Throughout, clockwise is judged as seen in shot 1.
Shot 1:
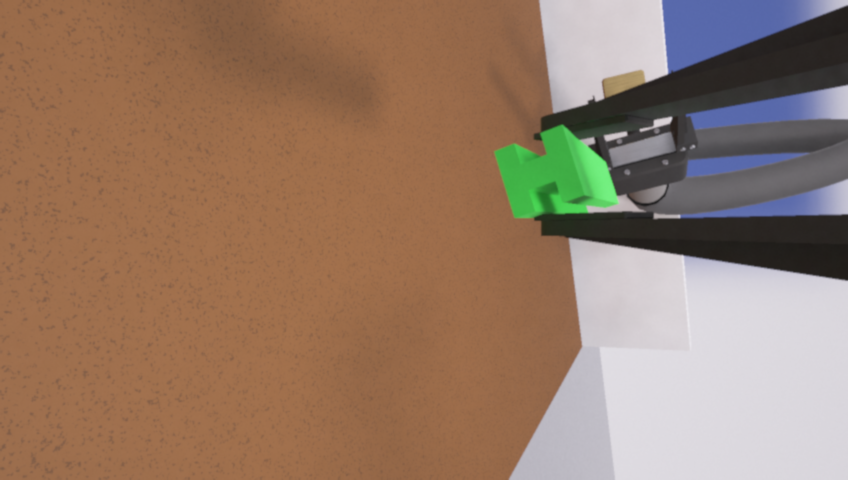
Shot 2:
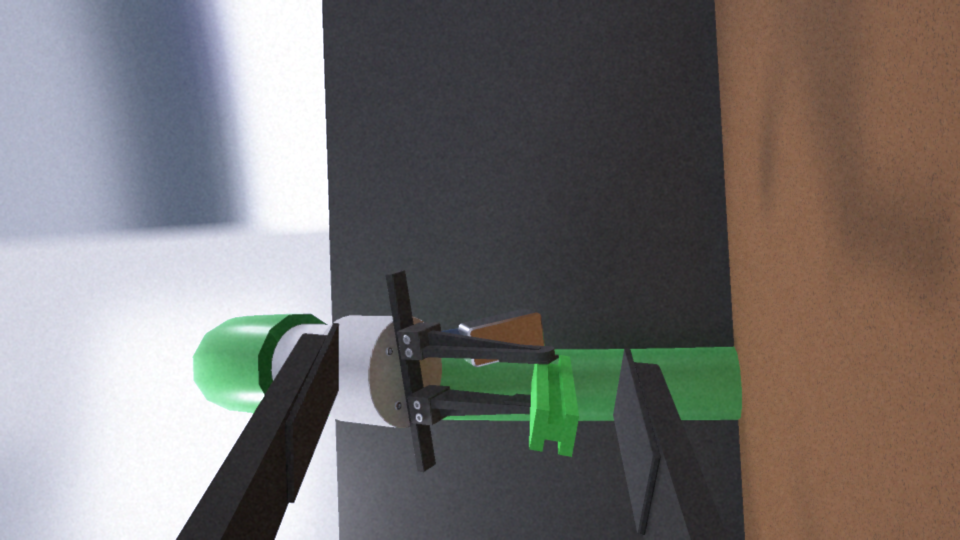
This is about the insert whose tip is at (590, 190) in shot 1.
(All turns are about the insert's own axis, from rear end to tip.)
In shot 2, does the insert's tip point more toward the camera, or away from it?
Toward
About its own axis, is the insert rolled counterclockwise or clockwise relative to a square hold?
Counterclockwise
